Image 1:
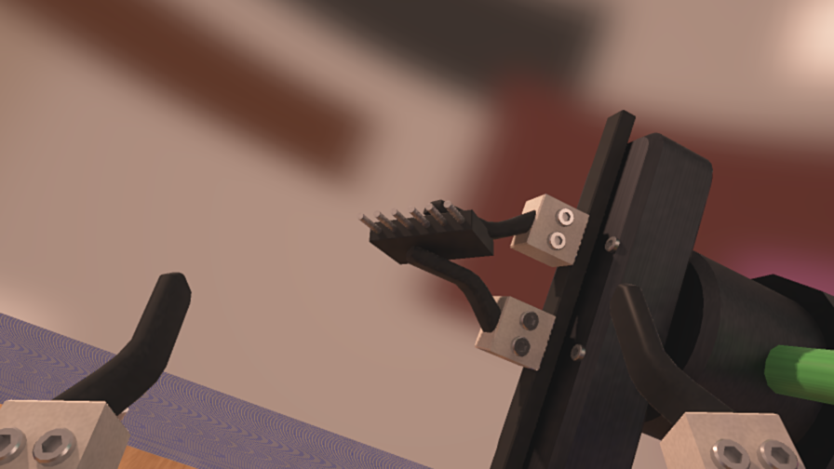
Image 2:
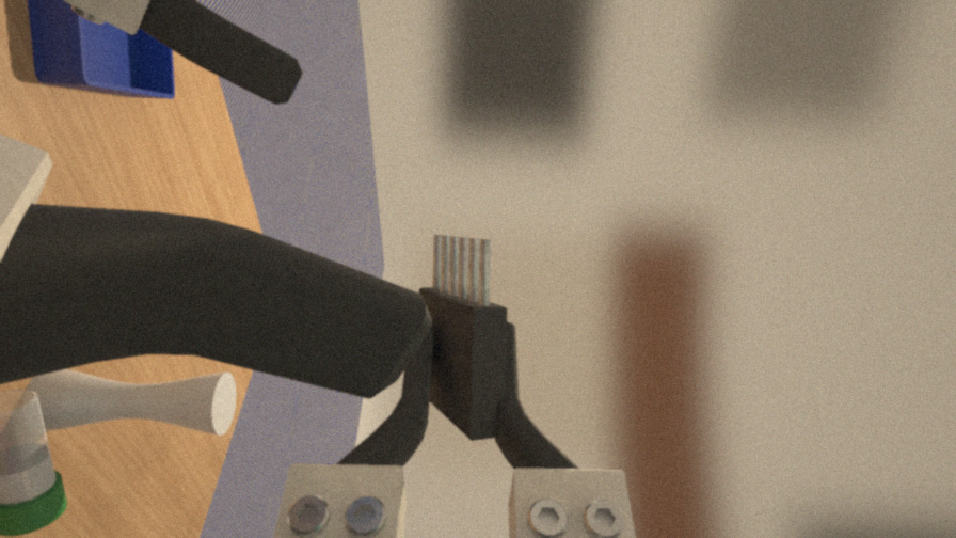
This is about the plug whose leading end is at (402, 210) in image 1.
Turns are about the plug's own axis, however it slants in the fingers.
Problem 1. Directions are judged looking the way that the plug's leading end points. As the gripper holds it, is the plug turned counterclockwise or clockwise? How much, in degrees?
21 degrees clockwise
